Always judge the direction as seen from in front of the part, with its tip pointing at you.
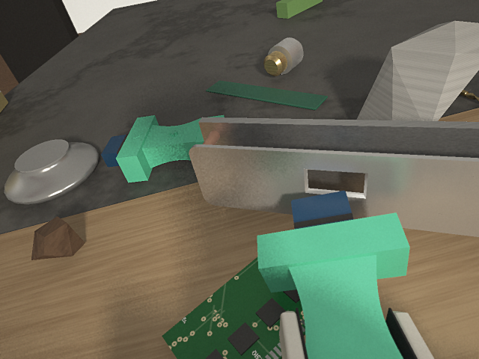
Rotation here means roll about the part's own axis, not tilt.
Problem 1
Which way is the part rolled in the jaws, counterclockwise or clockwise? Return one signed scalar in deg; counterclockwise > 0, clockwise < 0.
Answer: -17
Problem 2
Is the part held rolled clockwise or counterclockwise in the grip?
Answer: clockwise
